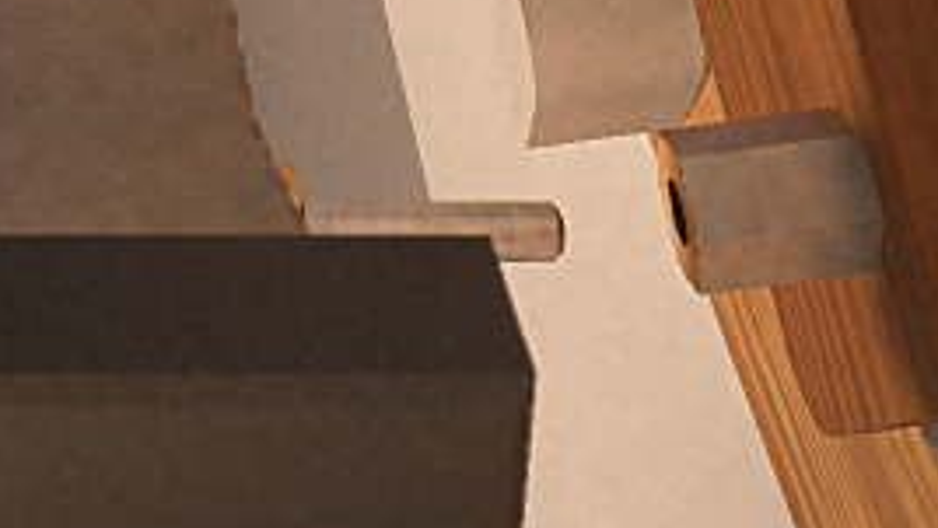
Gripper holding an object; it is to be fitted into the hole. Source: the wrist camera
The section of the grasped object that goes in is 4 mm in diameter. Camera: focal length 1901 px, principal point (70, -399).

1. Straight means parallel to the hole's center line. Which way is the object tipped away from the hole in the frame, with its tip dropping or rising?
dropping
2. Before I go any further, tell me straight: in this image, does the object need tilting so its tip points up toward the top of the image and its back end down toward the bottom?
Yes
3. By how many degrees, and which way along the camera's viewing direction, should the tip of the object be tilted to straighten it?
7° toward the camera
